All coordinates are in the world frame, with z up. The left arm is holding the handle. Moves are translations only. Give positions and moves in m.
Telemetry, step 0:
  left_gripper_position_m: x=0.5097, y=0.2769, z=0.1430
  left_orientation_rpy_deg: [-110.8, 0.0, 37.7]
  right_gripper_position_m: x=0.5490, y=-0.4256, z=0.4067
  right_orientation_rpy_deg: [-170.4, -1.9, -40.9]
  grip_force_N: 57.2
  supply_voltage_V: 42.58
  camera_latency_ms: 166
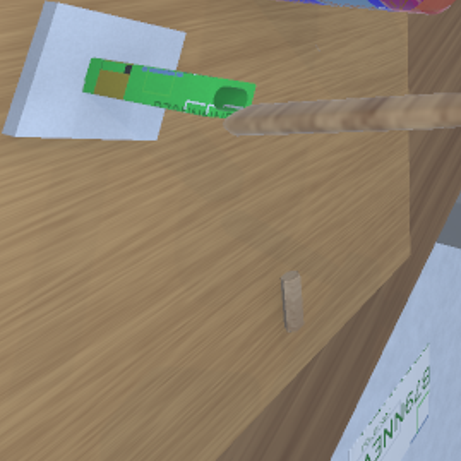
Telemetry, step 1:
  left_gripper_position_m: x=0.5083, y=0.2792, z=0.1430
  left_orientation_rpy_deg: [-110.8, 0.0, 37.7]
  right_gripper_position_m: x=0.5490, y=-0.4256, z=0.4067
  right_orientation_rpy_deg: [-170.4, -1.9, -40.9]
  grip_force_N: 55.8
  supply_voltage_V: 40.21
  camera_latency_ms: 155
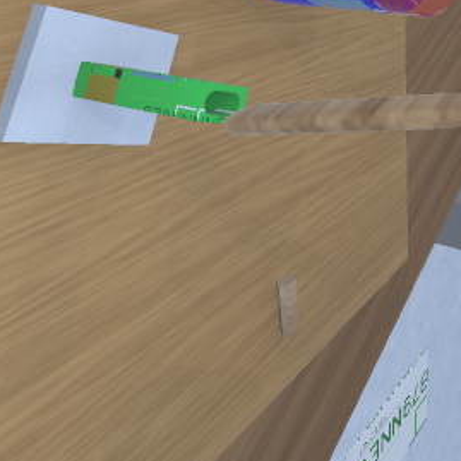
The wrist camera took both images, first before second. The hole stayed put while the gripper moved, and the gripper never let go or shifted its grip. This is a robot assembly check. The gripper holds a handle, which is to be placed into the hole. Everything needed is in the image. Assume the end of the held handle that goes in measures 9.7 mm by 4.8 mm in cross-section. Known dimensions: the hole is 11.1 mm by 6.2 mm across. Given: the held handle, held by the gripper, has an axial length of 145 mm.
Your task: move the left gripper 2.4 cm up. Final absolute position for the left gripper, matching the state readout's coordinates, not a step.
x=0.5083, y=0.2792, z=0.1670
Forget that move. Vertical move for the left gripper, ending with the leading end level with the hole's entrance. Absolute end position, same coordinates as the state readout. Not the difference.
x=0.5083, y=0.2792, z=0.1333
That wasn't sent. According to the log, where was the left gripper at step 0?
x=0.5097, y=0.2769, z=0.1430
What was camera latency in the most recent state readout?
155 ms
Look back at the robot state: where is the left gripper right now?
x=0.5083, y=0.2792, z=0.1430
